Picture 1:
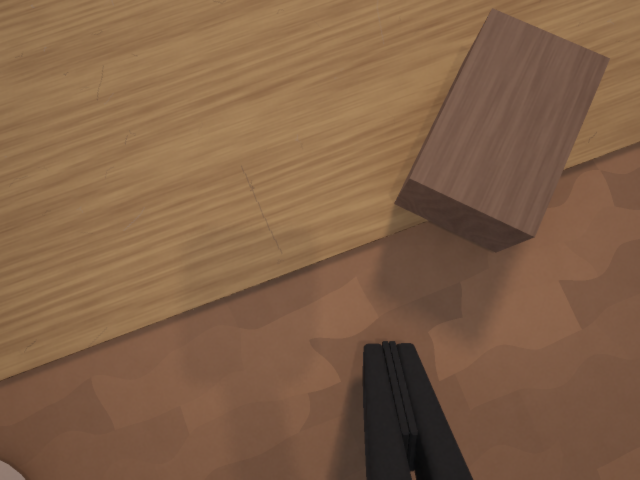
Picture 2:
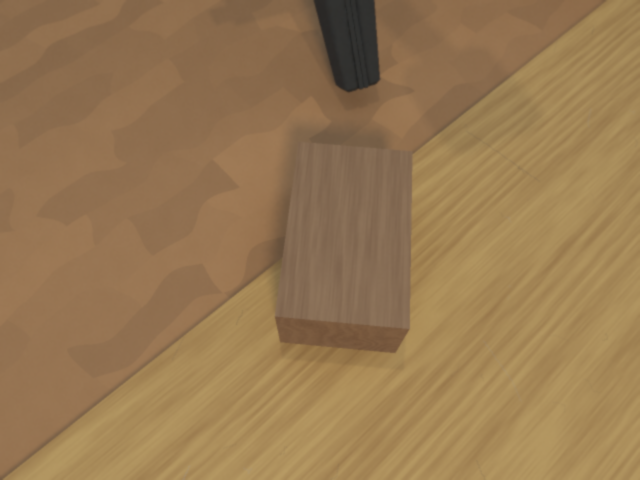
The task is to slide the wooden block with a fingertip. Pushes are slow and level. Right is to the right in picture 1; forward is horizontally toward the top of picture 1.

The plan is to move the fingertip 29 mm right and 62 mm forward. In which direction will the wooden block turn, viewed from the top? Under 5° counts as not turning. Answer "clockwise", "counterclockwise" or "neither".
neither
